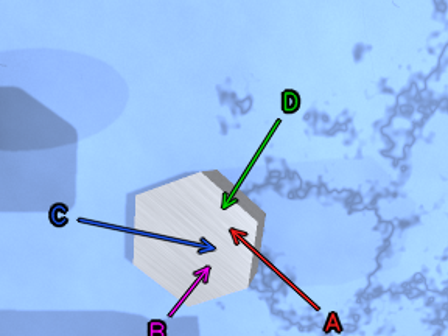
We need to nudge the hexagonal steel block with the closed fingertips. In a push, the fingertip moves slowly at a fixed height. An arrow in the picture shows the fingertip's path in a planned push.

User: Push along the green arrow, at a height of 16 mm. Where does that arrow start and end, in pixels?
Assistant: From (278, 120) to (223, 207)

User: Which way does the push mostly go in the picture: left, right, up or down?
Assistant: down

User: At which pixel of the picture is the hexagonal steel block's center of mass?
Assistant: (202, 237)

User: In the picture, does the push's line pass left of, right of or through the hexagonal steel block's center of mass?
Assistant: Through it

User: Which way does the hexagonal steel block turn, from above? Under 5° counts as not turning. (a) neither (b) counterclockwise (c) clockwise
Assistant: a
